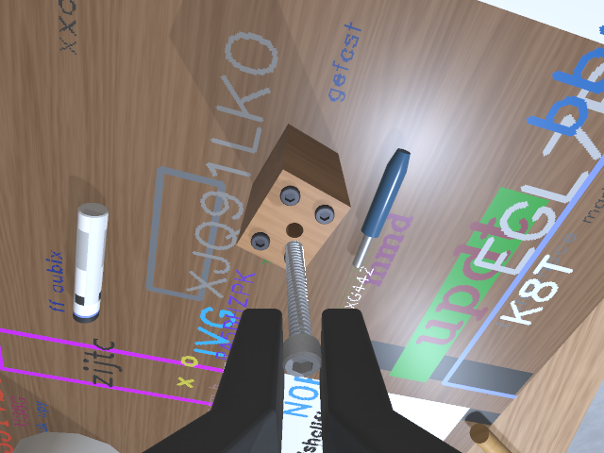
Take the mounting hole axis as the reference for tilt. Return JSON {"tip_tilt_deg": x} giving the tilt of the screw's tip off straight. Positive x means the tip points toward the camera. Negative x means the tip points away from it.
{"tip_tilt_deg": 4}

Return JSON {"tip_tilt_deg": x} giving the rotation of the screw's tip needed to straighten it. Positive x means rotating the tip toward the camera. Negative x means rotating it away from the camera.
{"tip_tilt_deg": -4}

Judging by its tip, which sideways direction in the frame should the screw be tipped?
Right

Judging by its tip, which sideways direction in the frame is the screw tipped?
Left

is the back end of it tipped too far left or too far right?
right
